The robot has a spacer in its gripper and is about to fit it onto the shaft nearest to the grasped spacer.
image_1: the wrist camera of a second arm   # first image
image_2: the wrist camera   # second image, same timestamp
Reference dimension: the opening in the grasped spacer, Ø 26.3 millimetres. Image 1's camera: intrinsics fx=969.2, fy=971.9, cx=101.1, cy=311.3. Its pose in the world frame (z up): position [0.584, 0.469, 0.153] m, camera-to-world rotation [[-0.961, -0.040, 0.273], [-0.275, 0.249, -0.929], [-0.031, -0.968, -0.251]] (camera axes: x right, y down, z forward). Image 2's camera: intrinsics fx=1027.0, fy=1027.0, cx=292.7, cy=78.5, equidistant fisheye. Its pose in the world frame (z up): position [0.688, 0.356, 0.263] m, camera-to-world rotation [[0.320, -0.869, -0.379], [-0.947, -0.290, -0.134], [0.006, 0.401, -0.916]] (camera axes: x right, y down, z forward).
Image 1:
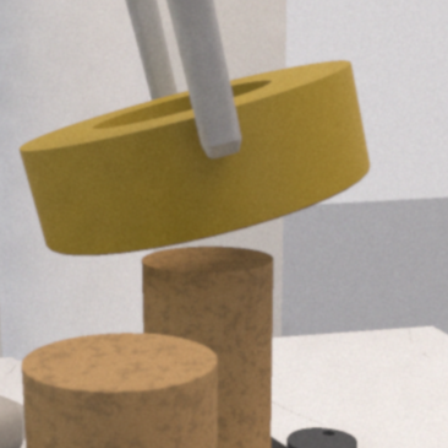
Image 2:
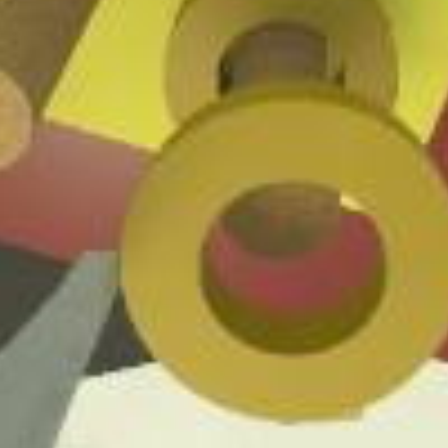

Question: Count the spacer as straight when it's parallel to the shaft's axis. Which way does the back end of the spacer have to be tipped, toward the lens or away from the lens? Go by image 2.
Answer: Away from the lens

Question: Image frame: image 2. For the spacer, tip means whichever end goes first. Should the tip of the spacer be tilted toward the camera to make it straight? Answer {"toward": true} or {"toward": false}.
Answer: {"toward": true}

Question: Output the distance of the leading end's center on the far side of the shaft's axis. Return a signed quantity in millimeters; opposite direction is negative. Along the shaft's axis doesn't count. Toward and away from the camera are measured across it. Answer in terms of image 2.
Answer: -0.1
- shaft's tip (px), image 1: (207, 258)
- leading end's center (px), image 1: (204, 203)
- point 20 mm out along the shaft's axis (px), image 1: (206, 120)
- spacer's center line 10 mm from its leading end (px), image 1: (188, 136)
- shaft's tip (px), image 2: (279, 209)
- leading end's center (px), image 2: (293, 235)
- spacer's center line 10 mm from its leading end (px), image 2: (293, 258)
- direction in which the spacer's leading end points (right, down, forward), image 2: [0.00, -0.19, 0.98]
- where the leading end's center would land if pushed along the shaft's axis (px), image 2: (292, 209)
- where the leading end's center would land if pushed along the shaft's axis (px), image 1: (204, 255)
